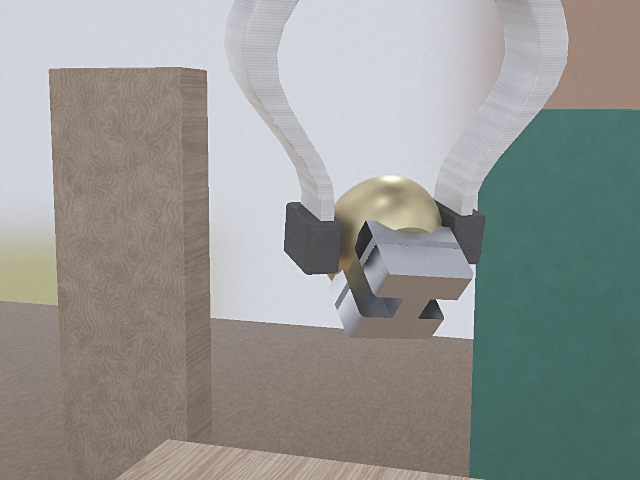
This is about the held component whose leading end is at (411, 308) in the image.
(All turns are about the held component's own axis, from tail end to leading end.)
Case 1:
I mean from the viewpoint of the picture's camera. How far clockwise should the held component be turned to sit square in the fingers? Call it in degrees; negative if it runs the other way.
-9
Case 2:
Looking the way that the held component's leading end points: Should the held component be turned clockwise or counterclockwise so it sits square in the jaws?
clockwise
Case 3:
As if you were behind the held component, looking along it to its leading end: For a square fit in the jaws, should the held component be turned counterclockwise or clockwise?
clockwise
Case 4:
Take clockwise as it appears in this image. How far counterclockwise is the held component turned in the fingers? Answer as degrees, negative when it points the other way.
-9
